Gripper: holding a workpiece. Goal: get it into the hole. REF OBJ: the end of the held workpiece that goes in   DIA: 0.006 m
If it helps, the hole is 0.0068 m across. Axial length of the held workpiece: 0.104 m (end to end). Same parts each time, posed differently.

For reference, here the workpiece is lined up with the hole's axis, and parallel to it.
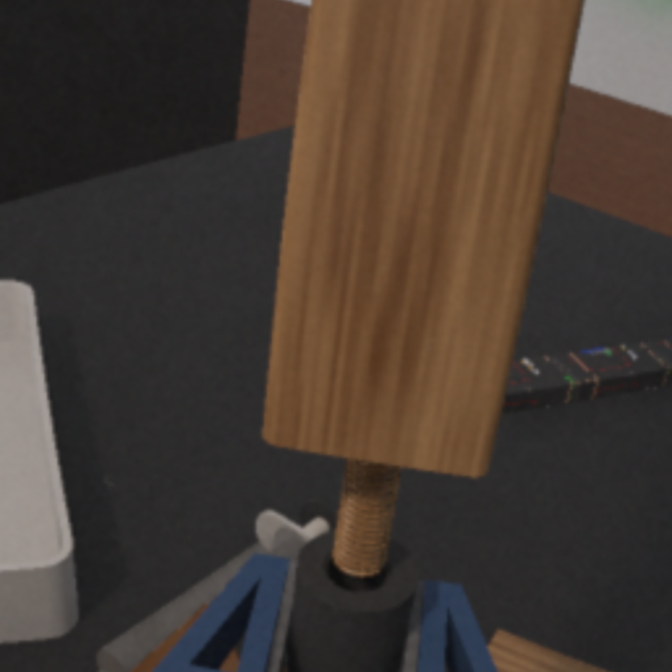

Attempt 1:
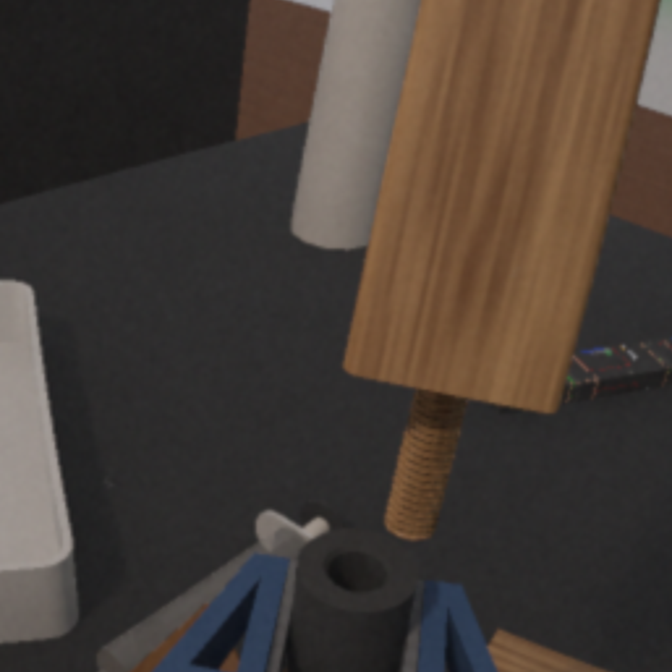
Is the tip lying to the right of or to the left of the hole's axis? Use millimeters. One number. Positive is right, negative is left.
+5.0

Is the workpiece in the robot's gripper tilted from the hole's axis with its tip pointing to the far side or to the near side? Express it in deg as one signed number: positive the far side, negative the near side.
-8

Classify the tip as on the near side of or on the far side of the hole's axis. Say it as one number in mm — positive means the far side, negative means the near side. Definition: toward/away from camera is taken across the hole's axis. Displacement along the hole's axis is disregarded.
+3.4
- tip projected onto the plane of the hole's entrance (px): x=403, y=556

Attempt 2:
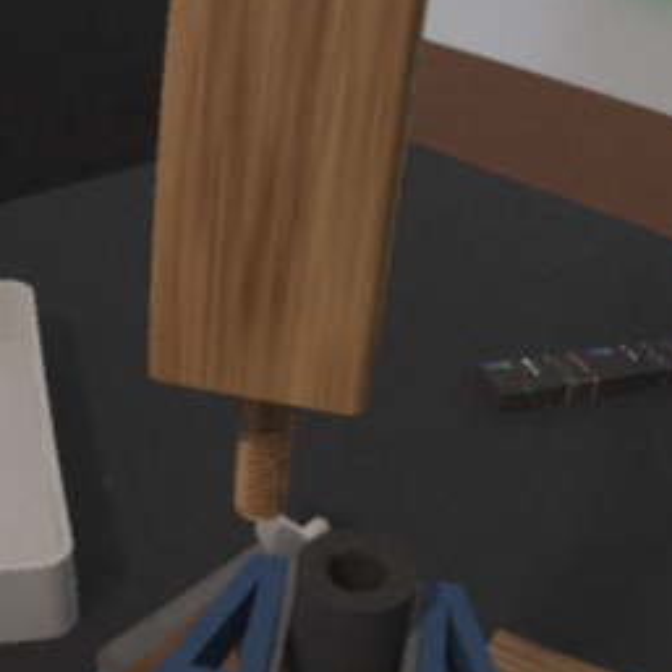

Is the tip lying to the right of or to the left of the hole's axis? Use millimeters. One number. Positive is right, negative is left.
-11.9

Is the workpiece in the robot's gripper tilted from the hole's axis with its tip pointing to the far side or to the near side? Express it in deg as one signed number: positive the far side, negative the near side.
0

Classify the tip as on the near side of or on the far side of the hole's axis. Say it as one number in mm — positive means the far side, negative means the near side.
+4.7
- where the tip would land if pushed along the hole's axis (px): x=258, y=529

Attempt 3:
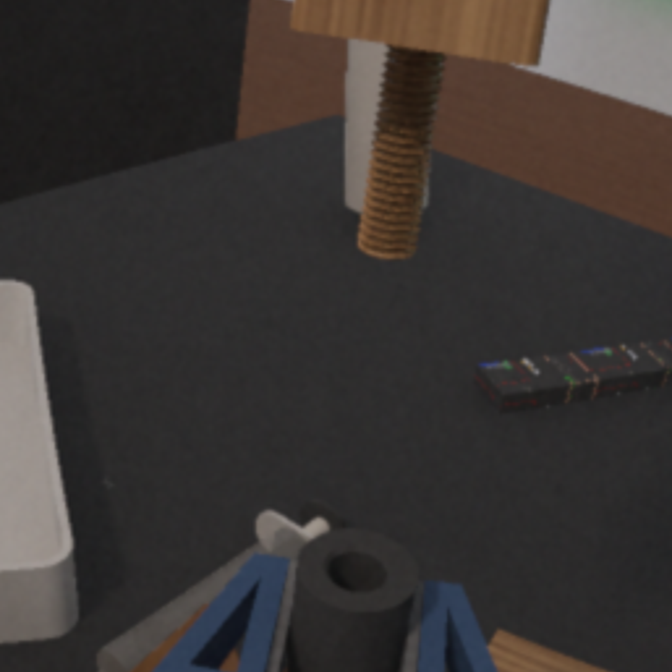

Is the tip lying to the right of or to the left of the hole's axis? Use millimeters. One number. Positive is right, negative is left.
-2.0

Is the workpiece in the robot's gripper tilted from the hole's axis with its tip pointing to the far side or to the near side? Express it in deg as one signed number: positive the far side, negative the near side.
-2

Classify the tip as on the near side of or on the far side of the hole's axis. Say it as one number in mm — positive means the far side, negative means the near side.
+5.7
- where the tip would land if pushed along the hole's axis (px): x=345, y=533
